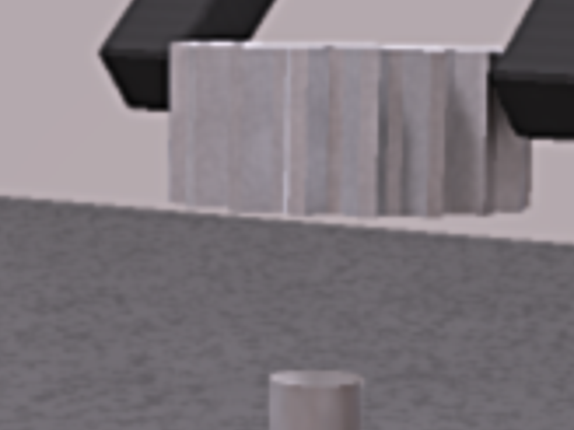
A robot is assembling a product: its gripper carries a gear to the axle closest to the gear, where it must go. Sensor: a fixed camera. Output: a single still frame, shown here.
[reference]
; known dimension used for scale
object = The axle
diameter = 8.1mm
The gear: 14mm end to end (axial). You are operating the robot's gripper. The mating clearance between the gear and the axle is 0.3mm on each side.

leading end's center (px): [348, 204]
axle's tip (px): [316, 377]
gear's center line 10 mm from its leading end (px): [351, 88]
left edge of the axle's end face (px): [269, 377]
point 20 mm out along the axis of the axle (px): [320, 147]
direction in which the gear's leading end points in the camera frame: [-0.02, 0.99, 0.12]
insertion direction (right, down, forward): [-0.01, 0.99, 0.16]
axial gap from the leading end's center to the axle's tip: 15 mm
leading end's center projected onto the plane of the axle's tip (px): [345, 369]
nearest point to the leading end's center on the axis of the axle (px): [319, 209]
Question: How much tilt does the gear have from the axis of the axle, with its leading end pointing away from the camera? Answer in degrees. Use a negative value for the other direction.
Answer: -2
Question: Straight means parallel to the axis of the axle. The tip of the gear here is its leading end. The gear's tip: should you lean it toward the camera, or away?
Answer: away
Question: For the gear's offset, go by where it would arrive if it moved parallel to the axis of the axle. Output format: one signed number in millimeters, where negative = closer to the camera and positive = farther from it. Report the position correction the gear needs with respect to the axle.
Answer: -4
